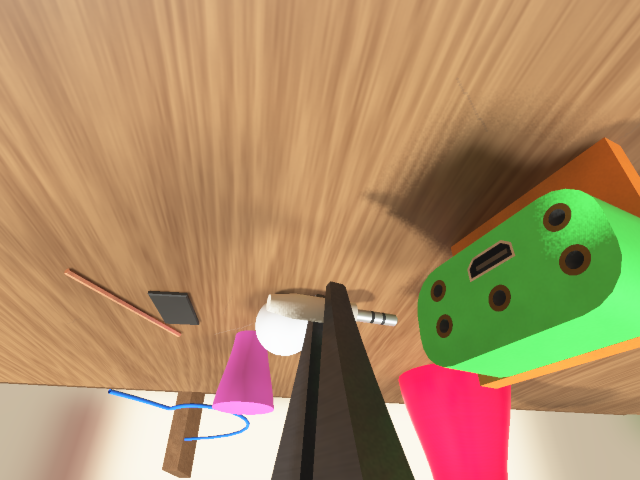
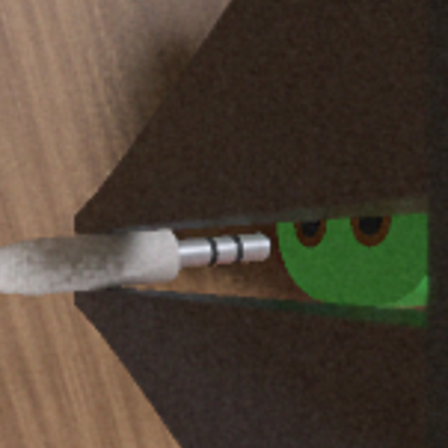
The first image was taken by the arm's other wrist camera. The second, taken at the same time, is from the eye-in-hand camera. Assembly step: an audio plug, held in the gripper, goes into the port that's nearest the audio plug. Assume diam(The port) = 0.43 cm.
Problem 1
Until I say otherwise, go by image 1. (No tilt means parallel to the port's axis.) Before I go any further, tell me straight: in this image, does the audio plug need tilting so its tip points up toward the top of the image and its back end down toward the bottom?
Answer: No
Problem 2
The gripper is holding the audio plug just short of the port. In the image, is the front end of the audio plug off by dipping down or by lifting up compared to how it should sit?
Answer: up
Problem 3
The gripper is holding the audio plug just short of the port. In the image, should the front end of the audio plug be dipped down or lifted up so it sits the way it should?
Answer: down
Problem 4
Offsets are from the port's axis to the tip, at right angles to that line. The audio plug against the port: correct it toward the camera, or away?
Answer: toward the camera
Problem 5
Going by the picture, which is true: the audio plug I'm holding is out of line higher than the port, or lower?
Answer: lower
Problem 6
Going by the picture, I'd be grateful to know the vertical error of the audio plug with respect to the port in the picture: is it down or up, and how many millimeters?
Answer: Down, 2 mm
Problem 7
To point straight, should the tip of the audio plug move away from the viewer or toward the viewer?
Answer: away
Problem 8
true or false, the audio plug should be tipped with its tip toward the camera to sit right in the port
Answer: false
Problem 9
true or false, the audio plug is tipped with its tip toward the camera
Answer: true
